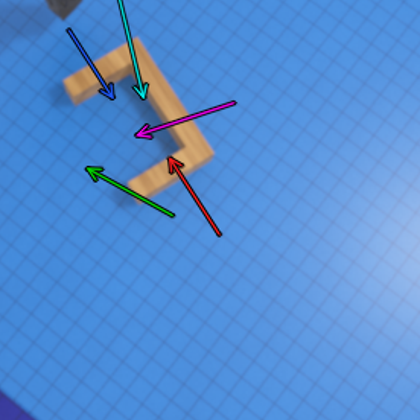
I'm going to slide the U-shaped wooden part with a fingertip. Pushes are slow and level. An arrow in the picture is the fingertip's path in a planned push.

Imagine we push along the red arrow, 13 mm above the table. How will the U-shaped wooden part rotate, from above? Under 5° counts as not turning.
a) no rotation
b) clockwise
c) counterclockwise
a
